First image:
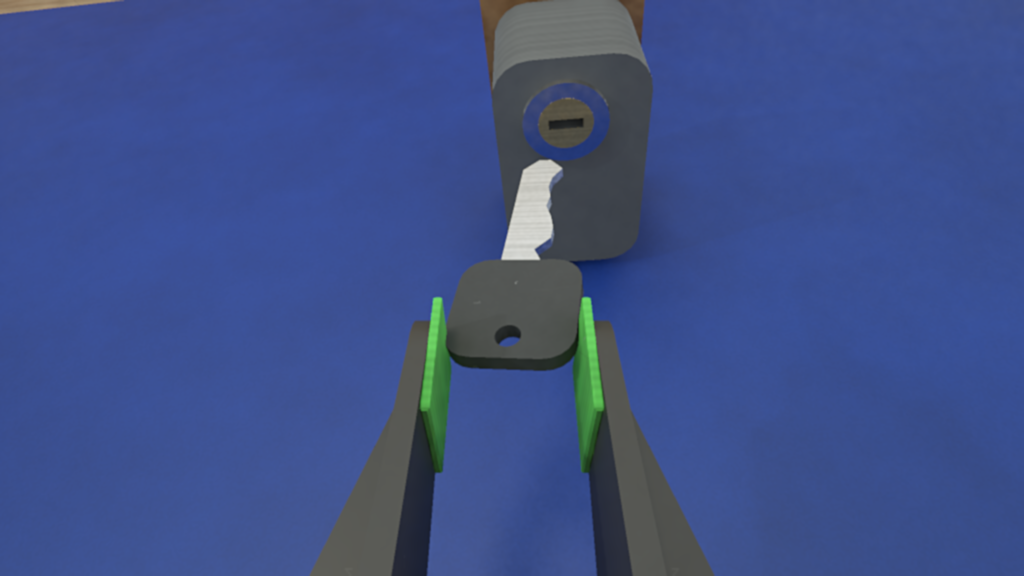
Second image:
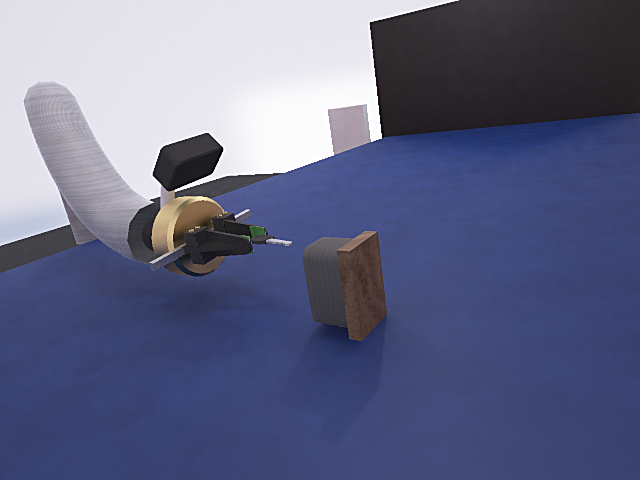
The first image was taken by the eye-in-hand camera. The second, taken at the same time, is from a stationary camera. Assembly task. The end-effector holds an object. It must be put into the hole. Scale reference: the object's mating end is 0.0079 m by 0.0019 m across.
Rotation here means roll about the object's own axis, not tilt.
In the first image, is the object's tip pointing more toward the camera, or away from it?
away

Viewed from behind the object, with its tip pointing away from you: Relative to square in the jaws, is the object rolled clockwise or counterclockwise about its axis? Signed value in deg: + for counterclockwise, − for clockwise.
10

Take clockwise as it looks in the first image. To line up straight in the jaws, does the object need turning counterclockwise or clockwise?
clockwise
